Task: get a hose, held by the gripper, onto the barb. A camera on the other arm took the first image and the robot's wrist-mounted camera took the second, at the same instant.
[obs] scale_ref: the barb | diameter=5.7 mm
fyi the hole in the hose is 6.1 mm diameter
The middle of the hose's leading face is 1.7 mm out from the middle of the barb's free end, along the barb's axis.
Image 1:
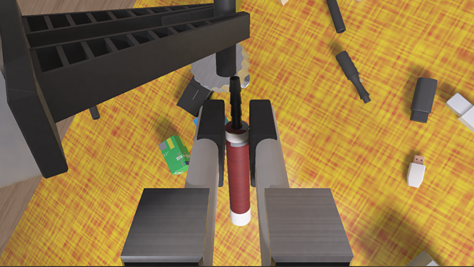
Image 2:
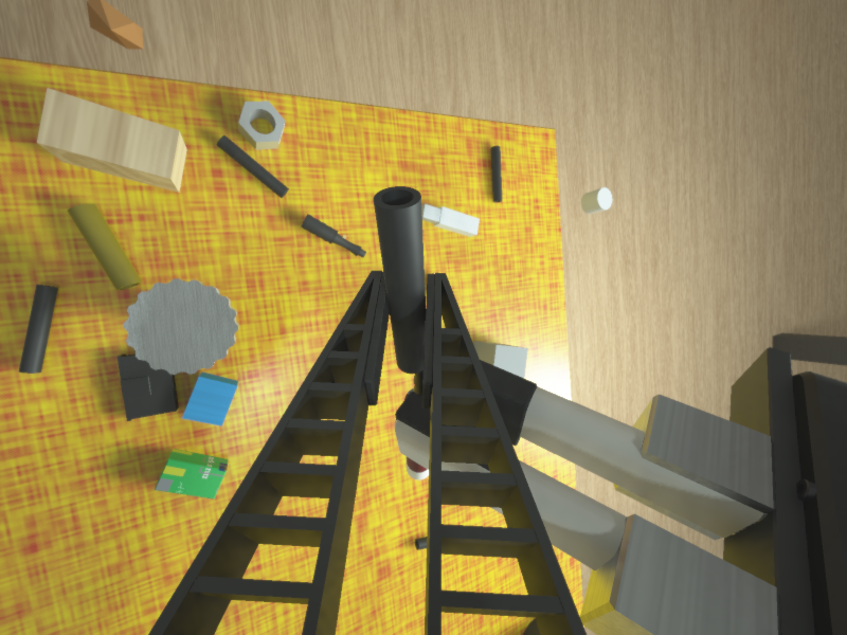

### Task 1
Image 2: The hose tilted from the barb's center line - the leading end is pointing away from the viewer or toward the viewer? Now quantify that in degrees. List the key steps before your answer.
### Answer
If it were straight, the hose would be seen about 33° from end-on
It's seen about 38° from end-on
Its tail end leans 38 - 33 = 5° away from the viewer, so its leading end points toward the viewer
So: toward, 5°
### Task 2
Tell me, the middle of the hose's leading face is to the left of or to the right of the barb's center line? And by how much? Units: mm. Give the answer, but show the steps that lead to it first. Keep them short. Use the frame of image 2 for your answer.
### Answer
Leading end at [412, 361], barb at [423, 358]
Gap along the axis ≈ 1.7 mm
Pushed straight on, it lands at [412, 364]
Its miss has a component of 10.7 px to the left
Scale that way ≈ 3.47 px/mm
Offset = 10.7 / 3.47 = 3.1 mm
So: left, 3.1 mm
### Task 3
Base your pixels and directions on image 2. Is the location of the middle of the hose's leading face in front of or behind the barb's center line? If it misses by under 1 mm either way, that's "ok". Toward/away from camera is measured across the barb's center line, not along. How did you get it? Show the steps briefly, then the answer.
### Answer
Image 2: leading end at [412, 361], barb at [423, 358]
Image 1: leading end at [226, 73], barb at [234, 78]
Let g be the gap along the axis, d the offset away from image 2's camera, and s the offset to the right in image 2
s ≈ -3.1 mm
In image 2 it looks -1.1 mm out along the axis: 0.56 g + 0.83 d + 0.02 s = -1.1
In image 1 it looks 2.2 mm out along the axis: 0.87 g + 0.24 d - 0.42 s = 2.2
Solving: g = 1.7 mm, d = -2.4 mm
So: in front
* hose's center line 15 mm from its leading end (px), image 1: [225, 39]
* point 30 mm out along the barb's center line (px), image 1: [231, 9]
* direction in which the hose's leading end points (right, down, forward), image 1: [0.00, 0.84, 0.55]
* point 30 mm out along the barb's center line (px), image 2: [426, 283]
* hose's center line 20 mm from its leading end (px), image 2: [407, 311]
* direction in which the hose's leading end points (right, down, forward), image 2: [0.04, 0.70, 0.72]
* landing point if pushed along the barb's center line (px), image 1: [226, 76]
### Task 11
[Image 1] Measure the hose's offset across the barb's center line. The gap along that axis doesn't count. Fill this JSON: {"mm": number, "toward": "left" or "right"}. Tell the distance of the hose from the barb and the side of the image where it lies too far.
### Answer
{"mm": 3.6, "toward": "left"}
